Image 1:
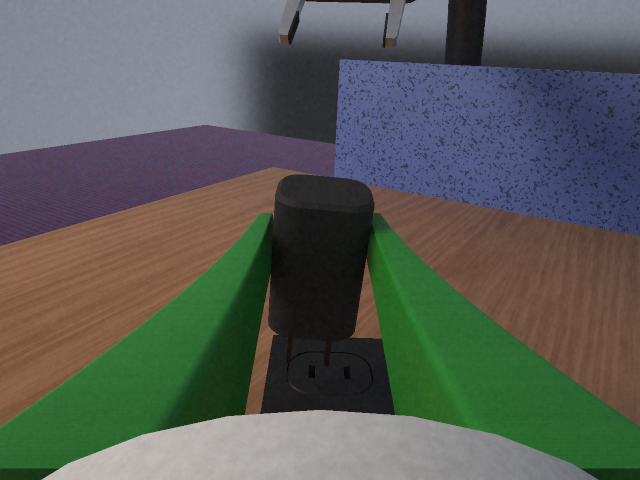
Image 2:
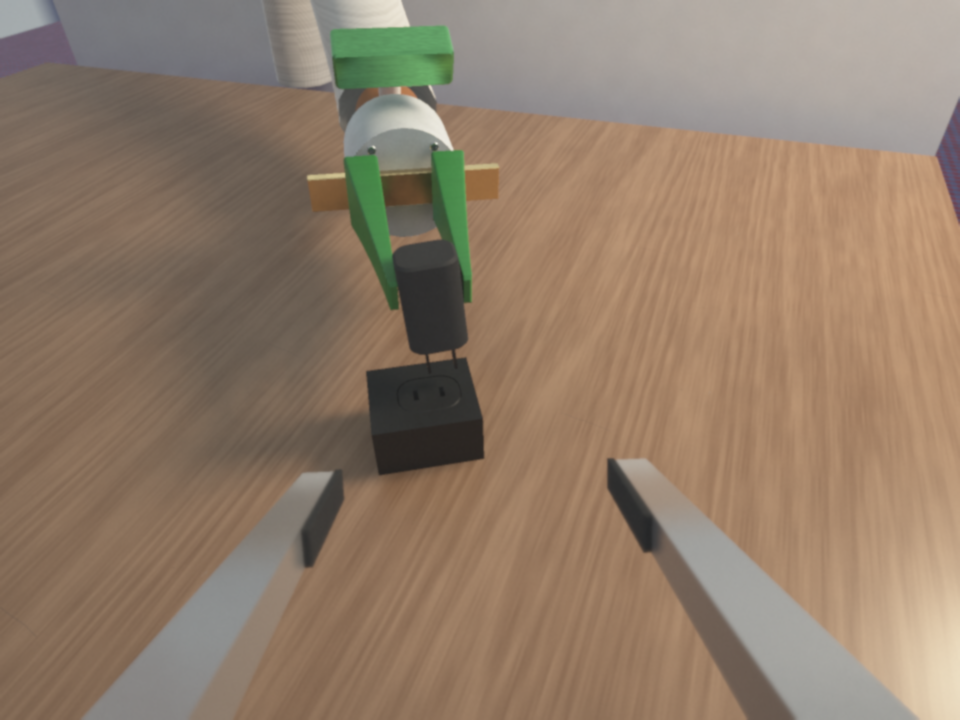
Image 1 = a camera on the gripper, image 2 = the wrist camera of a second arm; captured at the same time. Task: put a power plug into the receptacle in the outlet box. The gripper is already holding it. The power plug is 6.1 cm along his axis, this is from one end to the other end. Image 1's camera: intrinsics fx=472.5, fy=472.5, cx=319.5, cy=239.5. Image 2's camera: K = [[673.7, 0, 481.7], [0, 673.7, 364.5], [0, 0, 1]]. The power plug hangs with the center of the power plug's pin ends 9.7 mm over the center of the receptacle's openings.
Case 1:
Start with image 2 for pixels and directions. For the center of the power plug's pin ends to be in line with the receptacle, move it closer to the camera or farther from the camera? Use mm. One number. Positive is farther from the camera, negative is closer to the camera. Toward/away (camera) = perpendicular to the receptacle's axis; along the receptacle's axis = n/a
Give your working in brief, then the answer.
Image 2: tip at (442, 367), receptacle at (428, 393)
Image 1: tip at (307, 358), receptacle at (329, 372)
Let g be the gap along the axis, d the offset away from image 2's camera, and s the offset to the right in image 2
s ≈ 7.6 mm
In image 2 it looks 11.5 mm out along the axis: 0.75 g + 0.66 d - 0.01 s = 11.5
In image 1 it looks 3.8 mm out along the axis: 0.79 g - 0.61 d + 0.01 s = 3.8
Solving: g = 9.7 mm, d = 6.5 mm
Answer: -6.5
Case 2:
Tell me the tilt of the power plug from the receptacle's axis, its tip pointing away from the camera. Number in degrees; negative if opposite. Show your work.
If it were straight, the power plug would be seen about 50° from end-on
It's seen about 54° from end-on
Its tail end leans 54 - 50 = 4° farther from the camera, so its tip points closer to the camera
Answer: -4
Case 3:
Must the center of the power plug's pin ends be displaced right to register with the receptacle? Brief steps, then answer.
Tip at (442, 367), receptacle at (428, 393)
Gap along the axis ≈ 9.7 mm
Pushed straight in, it lands at (443, 383)
Its miss has a component of 15.7 px right
Scale that way ≈ 2.06 px/mm
Offset = 15.7 / 2.06 = 7.6 mm
Answer: No
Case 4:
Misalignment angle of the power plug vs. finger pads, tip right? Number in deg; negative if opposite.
5
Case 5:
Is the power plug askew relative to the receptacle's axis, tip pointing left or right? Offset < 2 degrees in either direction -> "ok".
Right
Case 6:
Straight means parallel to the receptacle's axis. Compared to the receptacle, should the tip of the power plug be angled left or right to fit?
Left.
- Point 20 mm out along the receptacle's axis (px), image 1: (332, 324)
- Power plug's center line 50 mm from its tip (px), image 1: (321, 224)
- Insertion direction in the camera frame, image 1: [-0.04, 0.93, 0.37]
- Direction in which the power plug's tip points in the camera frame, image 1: [-0.09, 0.89, 0.44]
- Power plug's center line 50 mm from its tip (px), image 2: (427, 276)
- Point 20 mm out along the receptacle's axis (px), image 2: (425, 361)
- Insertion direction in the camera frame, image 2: [0.02, 0.77, 0.64]
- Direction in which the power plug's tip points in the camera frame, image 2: [0.09, 0.80, 0.59]
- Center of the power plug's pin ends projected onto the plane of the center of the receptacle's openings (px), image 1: (306, 382)
